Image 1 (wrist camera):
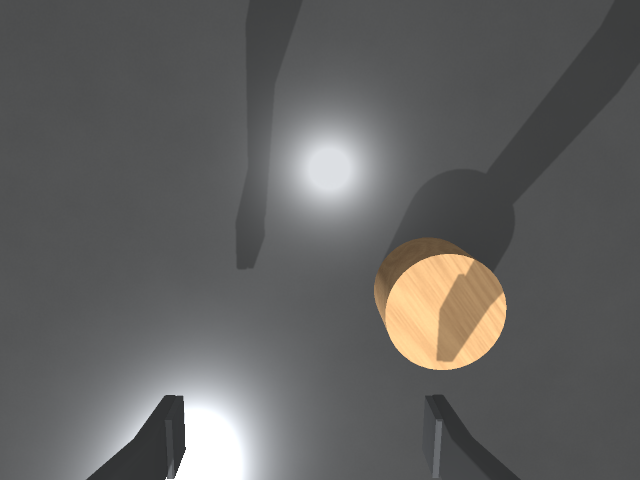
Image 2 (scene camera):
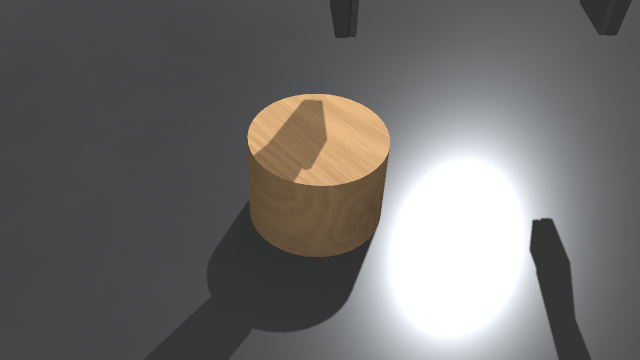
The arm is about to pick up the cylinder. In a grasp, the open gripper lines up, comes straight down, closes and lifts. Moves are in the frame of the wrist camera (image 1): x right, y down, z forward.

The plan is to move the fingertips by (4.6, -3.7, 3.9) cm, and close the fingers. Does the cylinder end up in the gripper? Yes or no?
Yes
